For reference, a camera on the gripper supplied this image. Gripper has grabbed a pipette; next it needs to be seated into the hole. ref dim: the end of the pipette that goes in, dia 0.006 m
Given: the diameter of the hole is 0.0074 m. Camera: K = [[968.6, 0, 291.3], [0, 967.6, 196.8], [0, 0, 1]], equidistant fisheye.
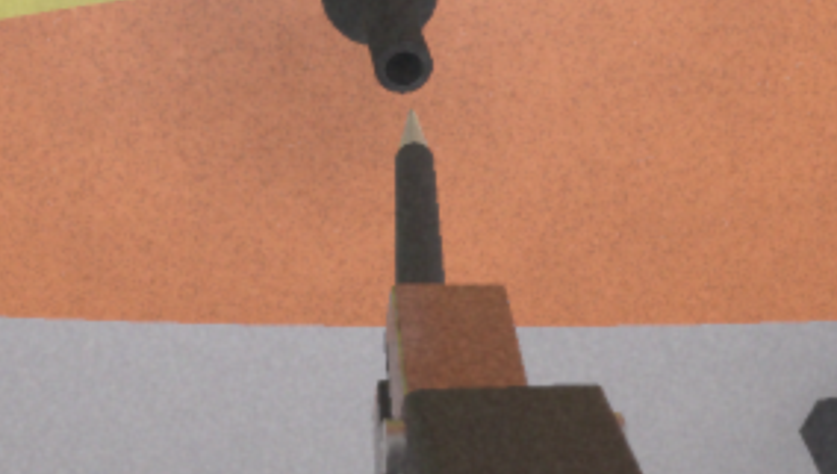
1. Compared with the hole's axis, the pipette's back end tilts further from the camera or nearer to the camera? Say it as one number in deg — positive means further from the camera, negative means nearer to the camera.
-9.7
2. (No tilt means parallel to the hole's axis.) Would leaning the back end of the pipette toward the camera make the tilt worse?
Yes
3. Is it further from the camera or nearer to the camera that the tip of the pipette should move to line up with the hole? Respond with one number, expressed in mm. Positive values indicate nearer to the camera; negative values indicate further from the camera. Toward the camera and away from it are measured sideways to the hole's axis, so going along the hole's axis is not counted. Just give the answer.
3.5
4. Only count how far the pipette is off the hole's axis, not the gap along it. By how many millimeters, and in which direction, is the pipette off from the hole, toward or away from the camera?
3.5 mm away from the camera
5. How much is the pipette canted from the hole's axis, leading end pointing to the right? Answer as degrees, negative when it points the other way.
5.1
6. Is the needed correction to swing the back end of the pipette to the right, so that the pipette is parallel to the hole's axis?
yes
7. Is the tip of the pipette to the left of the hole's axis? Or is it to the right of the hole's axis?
left
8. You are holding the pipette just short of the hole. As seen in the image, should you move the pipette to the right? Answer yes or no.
Yes
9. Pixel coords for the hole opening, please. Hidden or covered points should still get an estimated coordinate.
(404, 68)
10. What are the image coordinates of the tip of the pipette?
(411, 112)
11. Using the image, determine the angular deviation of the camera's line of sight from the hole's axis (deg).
29.9°
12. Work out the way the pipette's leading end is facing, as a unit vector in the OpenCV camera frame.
[0.09, -0.48, 0.88]
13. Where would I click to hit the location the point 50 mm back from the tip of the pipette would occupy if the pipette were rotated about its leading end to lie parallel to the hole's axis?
(462, 291)
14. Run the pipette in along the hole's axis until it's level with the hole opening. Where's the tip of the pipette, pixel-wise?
(403, 85)
